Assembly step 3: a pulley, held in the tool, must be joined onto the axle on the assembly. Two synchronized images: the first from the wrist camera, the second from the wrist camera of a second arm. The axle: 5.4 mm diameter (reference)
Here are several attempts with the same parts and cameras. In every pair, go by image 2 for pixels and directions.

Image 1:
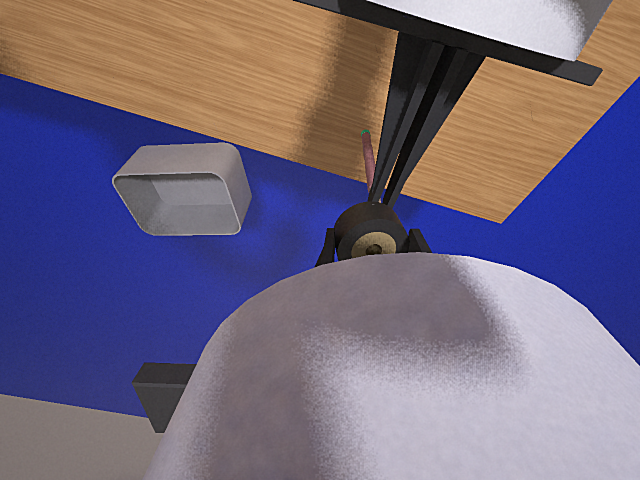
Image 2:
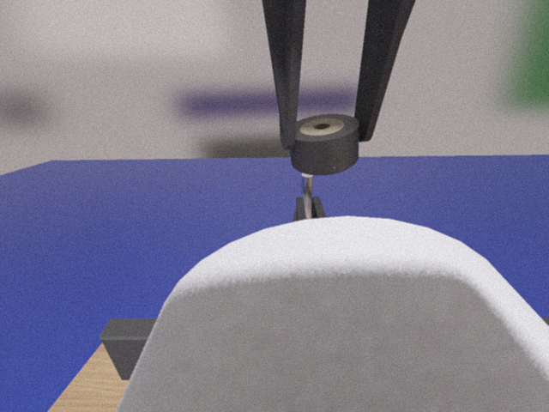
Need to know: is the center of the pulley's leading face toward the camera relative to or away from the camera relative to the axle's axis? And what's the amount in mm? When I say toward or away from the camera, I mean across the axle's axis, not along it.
0 mm
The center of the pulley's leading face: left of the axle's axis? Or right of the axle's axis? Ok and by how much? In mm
right, 7 mm
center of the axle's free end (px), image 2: [307, 174]
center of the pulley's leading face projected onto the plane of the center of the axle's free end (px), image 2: [323, 175]

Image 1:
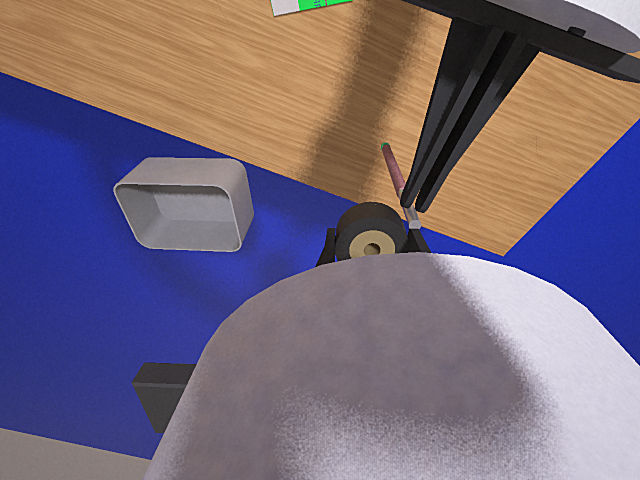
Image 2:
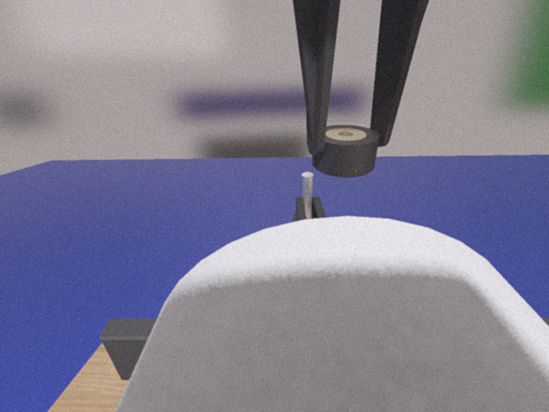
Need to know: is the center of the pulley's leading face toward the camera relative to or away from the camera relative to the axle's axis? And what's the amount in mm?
away, 11 mm
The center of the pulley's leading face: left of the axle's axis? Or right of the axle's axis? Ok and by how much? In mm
right, 16 mm
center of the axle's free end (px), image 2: [307, 174]
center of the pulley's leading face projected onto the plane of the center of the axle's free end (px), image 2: [342, 166]

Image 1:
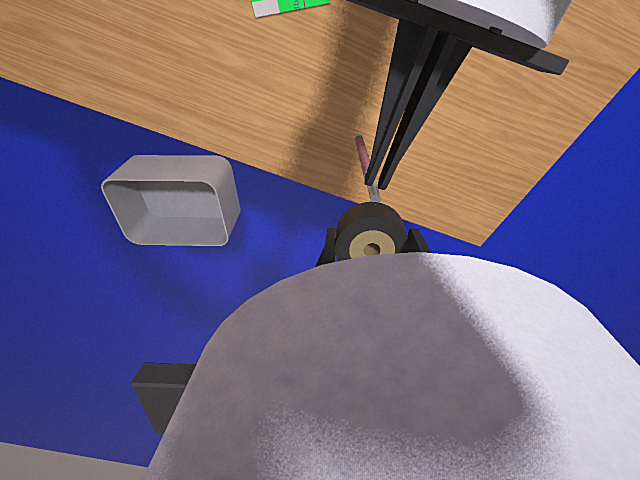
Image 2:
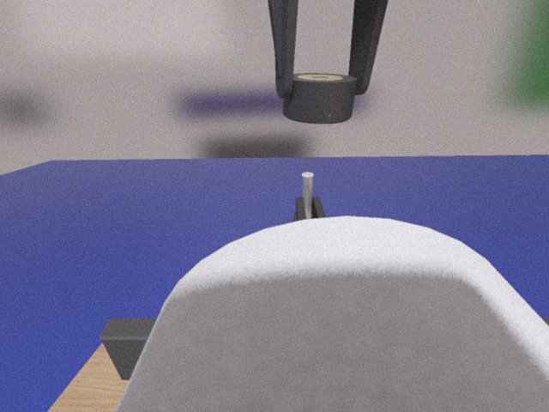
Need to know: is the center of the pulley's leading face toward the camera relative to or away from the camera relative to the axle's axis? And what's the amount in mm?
away, 6 mm
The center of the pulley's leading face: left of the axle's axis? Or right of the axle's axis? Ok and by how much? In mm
right, 3 mm
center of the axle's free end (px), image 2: [307, 174]
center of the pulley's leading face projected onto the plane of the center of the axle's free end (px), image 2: [314, 169]

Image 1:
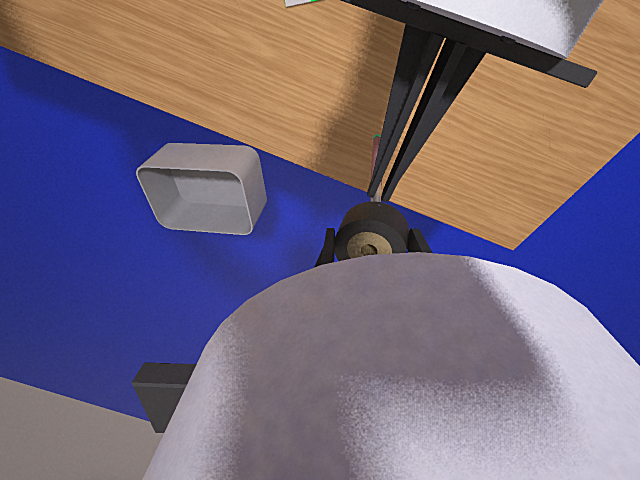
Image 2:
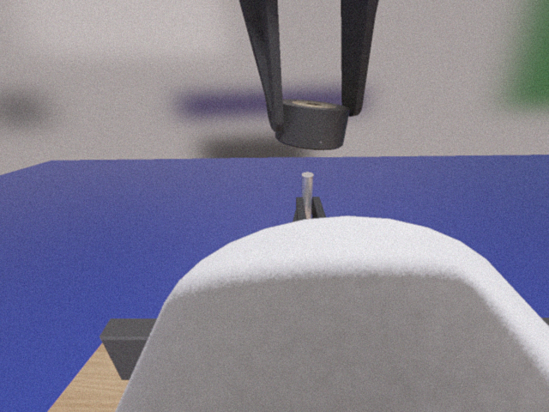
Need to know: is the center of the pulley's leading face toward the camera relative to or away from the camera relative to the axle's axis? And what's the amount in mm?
0 mm
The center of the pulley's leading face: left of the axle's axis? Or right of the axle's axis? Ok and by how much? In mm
0 mm
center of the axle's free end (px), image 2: [307, 174]
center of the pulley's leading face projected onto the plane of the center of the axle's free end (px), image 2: [307, 174]

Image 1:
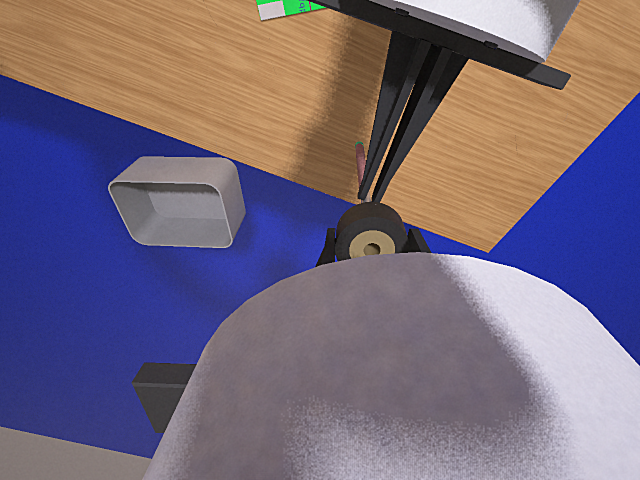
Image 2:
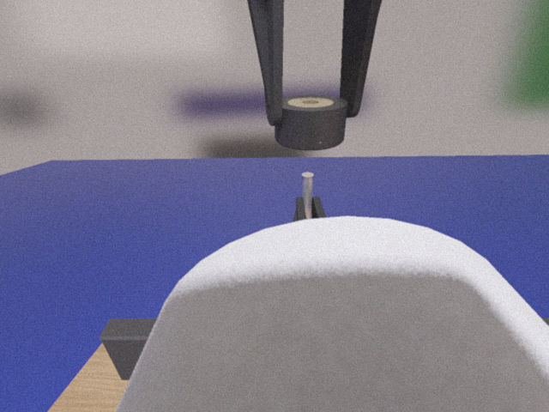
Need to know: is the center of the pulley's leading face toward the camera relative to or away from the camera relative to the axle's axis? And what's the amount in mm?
0 mm
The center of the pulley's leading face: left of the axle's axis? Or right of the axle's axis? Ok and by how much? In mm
0 mm
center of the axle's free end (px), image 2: [307, 174]
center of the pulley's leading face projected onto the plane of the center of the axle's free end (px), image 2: [307, 174]

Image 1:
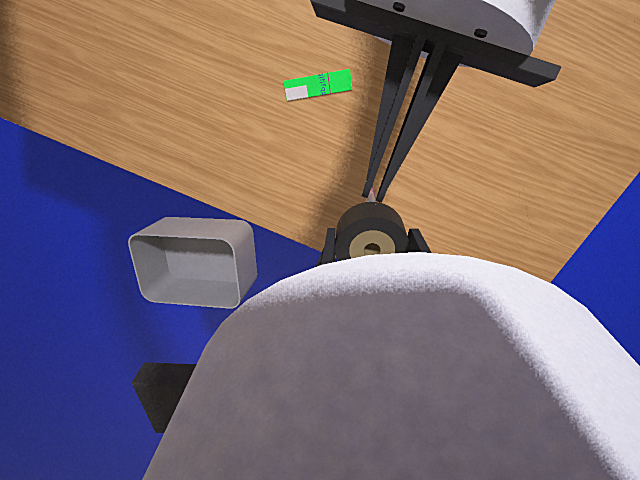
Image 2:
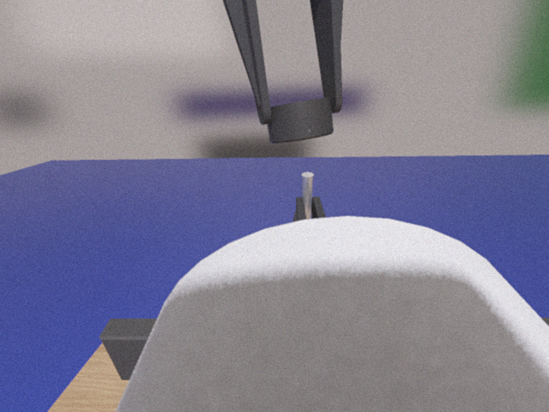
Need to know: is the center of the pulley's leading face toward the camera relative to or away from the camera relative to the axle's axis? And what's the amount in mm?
away, 9 mm
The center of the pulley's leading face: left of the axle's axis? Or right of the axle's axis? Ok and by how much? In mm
left, 3 mm
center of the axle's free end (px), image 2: [307, 174]
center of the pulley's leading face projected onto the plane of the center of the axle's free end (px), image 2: [300, 166]
